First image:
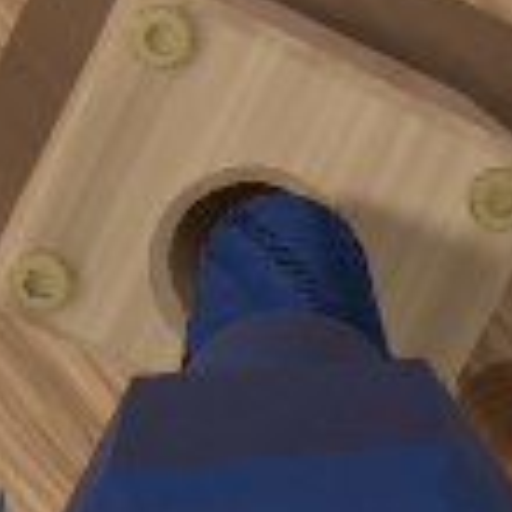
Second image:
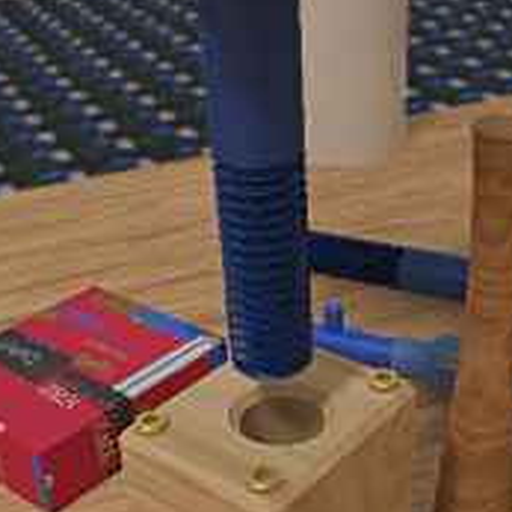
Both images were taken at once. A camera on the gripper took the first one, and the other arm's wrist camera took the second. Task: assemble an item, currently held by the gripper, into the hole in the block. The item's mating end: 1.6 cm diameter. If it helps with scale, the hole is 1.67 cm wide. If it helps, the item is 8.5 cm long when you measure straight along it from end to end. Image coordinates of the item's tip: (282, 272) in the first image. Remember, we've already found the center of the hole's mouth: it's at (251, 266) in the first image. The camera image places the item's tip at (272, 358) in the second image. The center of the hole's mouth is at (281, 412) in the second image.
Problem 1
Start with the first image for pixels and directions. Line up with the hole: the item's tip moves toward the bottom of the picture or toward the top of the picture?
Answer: down
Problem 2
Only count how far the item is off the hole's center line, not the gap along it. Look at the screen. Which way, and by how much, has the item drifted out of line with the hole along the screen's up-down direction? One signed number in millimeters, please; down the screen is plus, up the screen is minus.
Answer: -2.0 mm
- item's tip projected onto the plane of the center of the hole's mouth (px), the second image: (274, 404)
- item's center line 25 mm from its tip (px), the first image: (285, 347)
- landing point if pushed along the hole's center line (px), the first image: (277, 246)
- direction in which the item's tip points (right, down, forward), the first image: [-0.04, 0.01, 1.00]
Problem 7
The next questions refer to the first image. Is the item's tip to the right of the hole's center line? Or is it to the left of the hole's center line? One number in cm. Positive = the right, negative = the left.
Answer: +0.26
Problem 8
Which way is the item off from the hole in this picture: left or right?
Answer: right
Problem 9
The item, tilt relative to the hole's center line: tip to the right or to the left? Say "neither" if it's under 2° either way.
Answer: right
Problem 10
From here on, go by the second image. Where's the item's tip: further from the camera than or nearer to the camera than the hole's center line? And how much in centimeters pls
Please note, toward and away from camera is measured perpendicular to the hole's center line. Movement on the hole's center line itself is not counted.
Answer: 0.30 cm further
